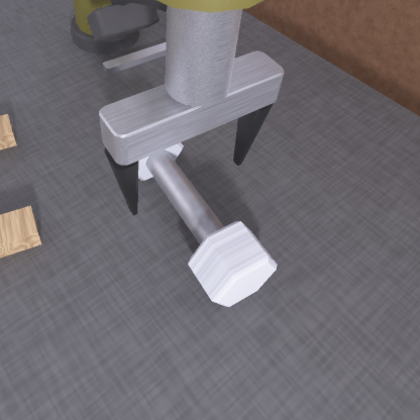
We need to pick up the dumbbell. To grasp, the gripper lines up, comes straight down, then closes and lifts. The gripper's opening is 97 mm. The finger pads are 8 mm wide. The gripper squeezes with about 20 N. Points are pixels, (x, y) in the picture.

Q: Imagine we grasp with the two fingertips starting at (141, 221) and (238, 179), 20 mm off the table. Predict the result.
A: It's held firmly, and lifts cleanly.
